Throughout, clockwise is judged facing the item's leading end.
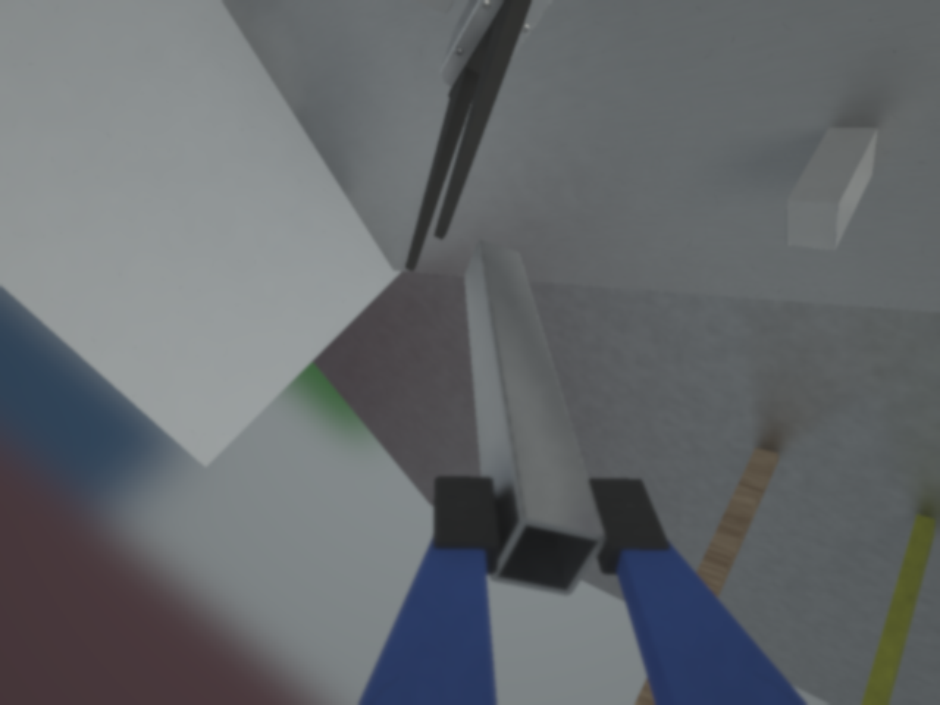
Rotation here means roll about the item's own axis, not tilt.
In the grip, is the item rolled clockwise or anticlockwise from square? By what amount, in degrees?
Anticlockwise, 16 deg
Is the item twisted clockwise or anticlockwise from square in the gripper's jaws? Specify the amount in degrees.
Anticlockwise, 16 deg
